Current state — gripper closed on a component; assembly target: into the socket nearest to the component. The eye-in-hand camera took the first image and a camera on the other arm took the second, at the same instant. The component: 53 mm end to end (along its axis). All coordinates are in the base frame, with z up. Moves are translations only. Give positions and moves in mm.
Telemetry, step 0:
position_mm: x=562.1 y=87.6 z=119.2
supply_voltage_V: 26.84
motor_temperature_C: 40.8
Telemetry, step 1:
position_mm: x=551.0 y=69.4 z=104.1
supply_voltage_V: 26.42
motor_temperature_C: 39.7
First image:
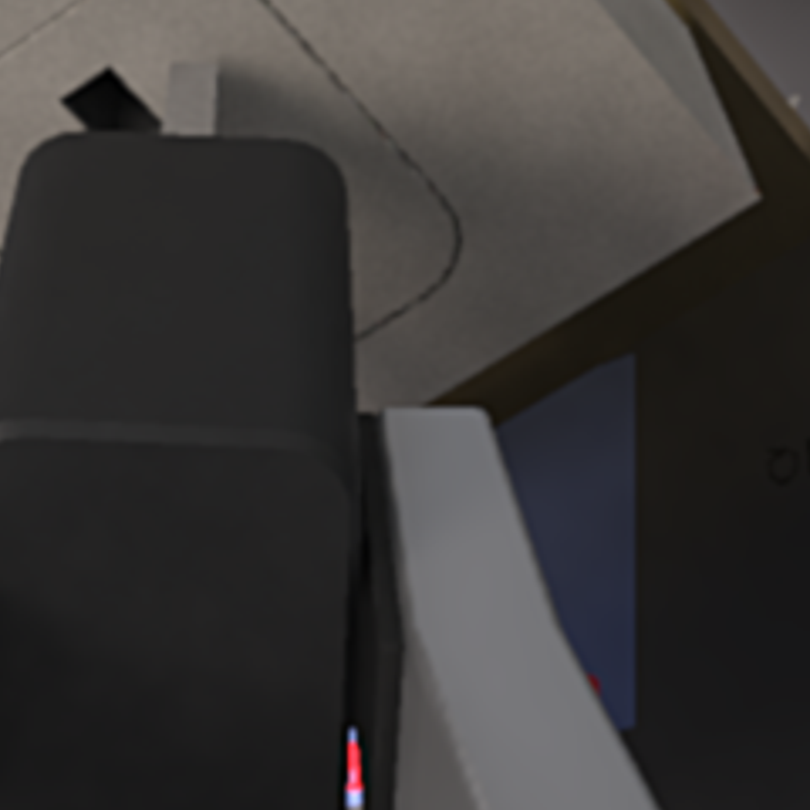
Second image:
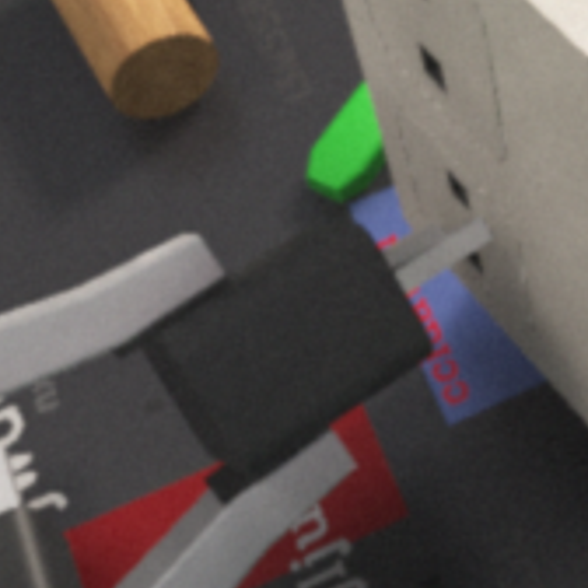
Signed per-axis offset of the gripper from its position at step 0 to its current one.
x=-11.1 y=-18.2 z=-15.1
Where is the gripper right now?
x=551.0 y=69.4 z=104.1
